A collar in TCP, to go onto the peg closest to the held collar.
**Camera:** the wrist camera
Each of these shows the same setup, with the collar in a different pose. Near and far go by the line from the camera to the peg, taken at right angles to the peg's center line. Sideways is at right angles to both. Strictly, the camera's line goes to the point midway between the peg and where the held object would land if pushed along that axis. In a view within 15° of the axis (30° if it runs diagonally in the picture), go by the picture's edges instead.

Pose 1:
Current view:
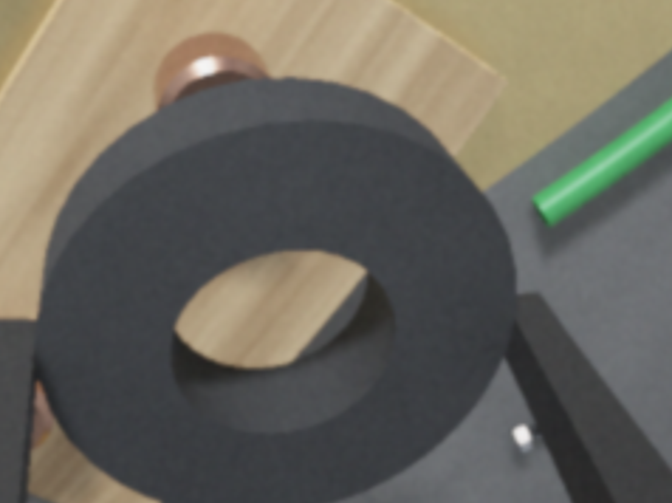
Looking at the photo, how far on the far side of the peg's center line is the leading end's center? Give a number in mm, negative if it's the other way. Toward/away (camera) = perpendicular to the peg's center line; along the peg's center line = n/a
0.0
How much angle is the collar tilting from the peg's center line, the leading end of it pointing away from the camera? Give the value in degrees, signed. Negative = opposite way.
0.0
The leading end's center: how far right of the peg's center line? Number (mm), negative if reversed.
-0.5

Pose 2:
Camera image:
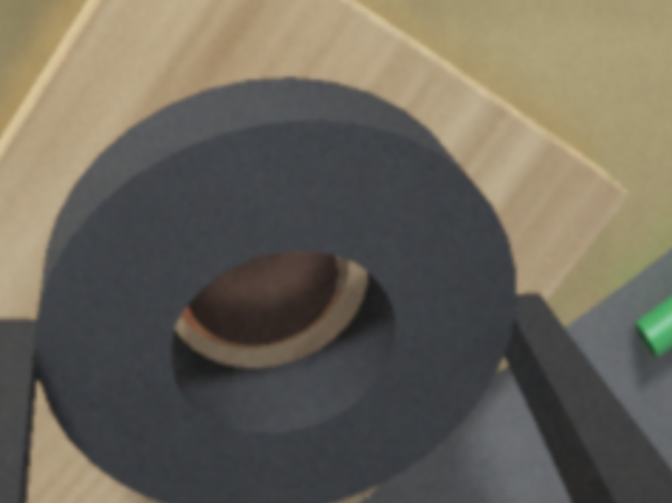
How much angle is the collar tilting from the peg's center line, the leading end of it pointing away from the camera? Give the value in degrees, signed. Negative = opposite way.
0.0
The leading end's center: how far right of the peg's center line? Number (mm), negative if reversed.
0.5

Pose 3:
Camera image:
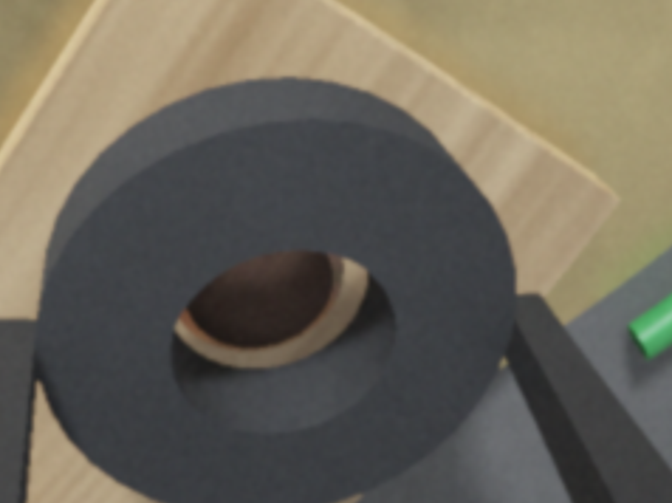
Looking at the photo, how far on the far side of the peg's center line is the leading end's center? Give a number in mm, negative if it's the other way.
-2.0
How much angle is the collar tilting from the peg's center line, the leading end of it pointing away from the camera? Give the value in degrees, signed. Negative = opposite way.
0.4
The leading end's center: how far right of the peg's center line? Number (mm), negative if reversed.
1.1

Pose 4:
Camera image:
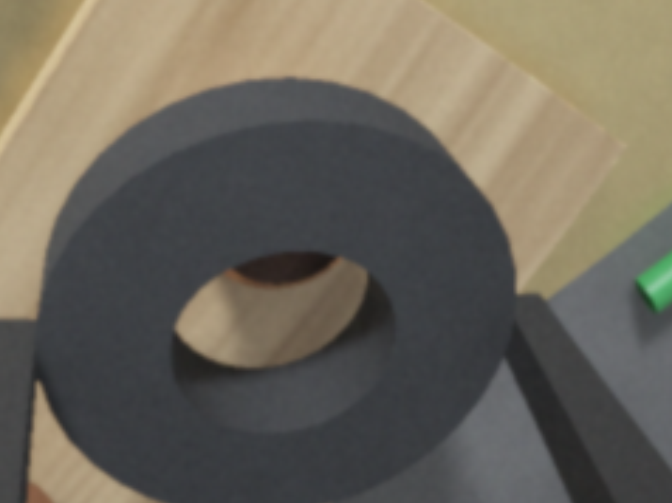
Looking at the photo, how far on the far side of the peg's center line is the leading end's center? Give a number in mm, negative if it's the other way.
3.7
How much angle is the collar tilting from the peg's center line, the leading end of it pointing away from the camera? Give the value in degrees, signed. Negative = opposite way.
-0.8
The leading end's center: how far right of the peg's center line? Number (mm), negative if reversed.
-5.6
